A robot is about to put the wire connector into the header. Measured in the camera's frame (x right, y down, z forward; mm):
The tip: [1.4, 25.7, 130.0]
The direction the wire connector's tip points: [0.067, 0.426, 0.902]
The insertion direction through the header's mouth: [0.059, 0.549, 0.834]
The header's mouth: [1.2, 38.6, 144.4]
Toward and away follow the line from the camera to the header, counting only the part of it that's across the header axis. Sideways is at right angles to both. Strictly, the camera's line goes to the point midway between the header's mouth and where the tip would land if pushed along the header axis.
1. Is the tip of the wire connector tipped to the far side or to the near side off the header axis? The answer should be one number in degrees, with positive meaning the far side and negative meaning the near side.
8
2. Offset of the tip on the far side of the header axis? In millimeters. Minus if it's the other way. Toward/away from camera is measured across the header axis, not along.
2.6
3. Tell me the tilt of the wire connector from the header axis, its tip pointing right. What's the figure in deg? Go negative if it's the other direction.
2
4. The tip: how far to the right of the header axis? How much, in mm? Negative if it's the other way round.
1.6
